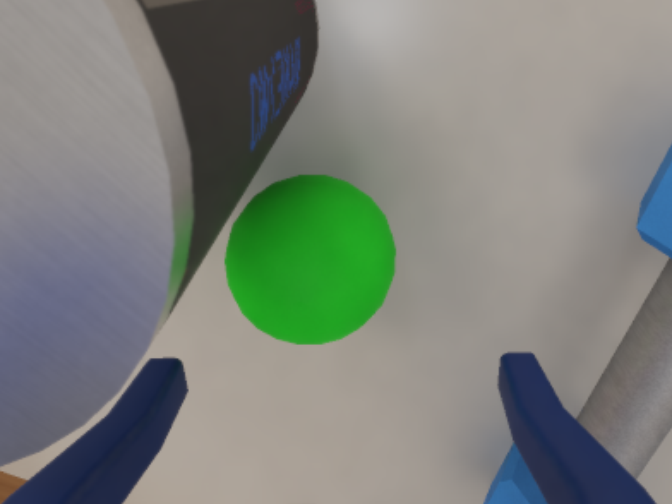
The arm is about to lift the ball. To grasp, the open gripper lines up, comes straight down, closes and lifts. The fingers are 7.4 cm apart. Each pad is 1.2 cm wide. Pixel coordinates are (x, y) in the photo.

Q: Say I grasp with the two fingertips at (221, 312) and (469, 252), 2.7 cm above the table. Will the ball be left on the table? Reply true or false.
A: false
